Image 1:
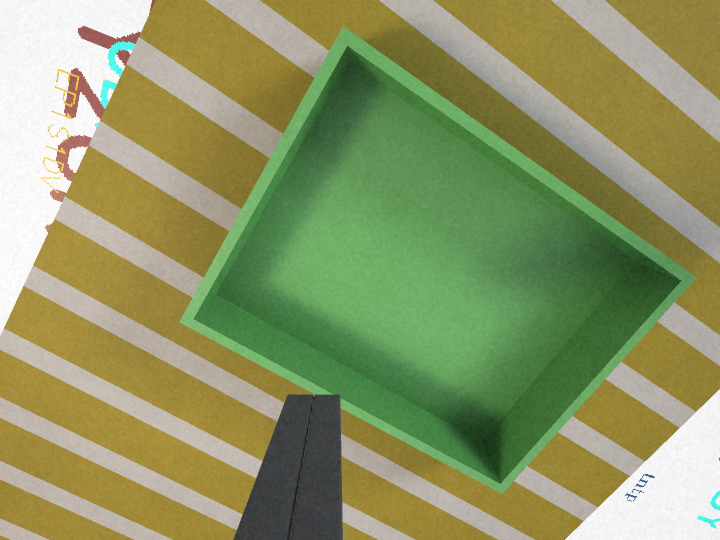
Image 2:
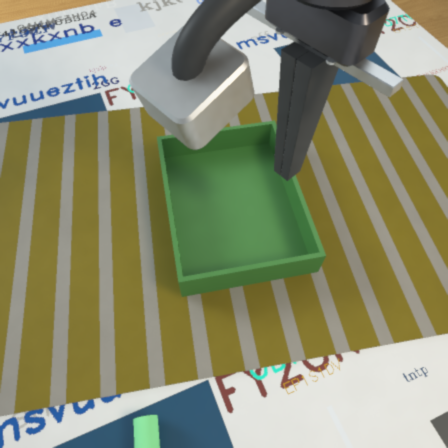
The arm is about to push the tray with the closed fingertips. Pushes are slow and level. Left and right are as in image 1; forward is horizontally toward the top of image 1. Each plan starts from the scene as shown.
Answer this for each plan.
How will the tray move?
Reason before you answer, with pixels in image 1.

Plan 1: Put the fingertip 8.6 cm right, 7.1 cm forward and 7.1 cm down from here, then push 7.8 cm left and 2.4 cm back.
Center of mass: (426, 282)
Path: (549, 138) to (346, 200)
Looking along the push, its line passes 4.3 cm right of the center of mass.
Pushing on the right turns it counterclockwise.
Answer: It slides, and turns counterclockwise by about 30° (seen from above).

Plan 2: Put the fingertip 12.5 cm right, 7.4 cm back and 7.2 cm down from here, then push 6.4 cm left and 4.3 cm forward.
Center of mass: (426, 282)
Path: (590, 452) to (464, 374)
Looking along the push, its line passes 2.6 cm left of the center of mass.
Pushing on the left turns it clockwise.
Answer: It slides, and turns clockwise by about 10° (seen from above).

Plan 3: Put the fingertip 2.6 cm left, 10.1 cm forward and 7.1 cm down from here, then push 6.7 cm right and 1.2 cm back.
Center of mass: (426, 282)
Path: (249, 49) to (436, 85)
Looking along the push, its line passes 7.5 cm left of the center of mass.
Pushing on the left turns it clockwise.
Answer: It slides, and turns clockwise by about 20° (seen from above).

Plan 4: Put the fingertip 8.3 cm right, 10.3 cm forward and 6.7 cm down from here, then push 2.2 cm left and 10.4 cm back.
Center of mass: (426, 282)
Path: (559, 44) to (473, 317)
Looking along the push, its line passes 2.2 cm left of the center of mass.
Pushing on the left turns it clockwise.
Answer: It slides, and turns clockwise by about 25° (seen from above).

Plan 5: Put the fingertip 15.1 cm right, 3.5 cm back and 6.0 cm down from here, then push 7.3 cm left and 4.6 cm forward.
Center of mass: (426, 282)
Path: (677, 394) to (522, 295)
Looking along the push, its line passes 1.8 cm right of the center of mass.
Pushing on the right turns it counterclockwise.
Answer: It slides, and turns counterclockwise by about 10° (seen from above).
